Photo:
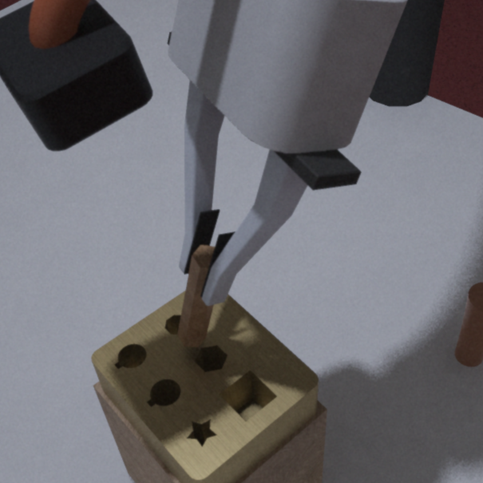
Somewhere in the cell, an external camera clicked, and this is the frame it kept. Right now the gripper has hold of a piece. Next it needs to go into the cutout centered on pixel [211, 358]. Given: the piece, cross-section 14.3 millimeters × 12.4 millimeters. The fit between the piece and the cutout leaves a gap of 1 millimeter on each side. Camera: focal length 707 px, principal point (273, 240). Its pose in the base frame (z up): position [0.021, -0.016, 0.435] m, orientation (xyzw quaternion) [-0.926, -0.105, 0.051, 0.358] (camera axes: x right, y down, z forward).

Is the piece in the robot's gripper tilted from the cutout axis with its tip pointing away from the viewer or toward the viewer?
Away
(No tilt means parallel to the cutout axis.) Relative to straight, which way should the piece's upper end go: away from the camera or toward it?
Its upper end should go away from the camera.
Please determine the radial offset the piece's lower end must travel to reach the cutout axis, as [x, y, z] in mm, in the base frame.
[11.3, -5.9, 0.0]
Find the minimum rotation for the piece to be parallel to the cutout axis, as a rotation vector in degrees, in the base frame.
[1, -13, 0]
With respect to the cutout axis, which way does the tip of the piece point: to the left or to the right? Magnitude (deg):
Left, 12 degrees
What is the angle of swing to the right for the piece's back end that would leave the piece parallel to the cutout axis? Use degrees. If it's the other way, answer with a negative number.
-12
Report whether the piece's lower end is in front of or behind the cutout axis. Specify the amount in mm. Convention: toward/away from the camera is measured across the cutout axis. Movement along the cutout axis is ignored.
Behind, 10.1 mm
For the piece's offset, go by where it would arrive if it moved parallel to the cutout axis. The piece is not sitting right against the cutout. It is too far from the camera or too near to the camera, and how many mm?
Too far from the camera, by 10.1 mm.
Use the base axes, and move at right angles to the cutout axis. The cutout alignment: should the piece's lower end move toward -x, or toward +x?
+x
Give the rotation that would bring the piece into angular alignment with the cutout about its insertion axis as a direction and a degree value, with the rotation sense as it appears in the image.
anticlockwise 9 deg
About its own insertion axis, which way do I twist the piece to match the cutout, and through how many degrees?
Counterclockwise, through 9 degrees.
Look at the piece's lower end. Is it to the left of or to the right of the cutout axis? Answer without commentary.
Left
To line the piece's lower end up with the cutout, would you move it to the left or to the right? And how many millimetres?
Right, 7.7 mm
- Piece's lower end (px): (191, 336)
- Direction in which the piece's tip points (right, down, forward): [-0.20, 0.64, 0.74]
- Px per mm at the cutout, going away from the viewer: 1.7
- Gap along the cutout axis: 7.6 mm
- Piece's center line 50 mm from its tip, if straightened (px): (179, 271)
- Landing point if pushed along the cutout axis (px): (193, 344)
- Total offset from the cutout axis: 12.7 mm
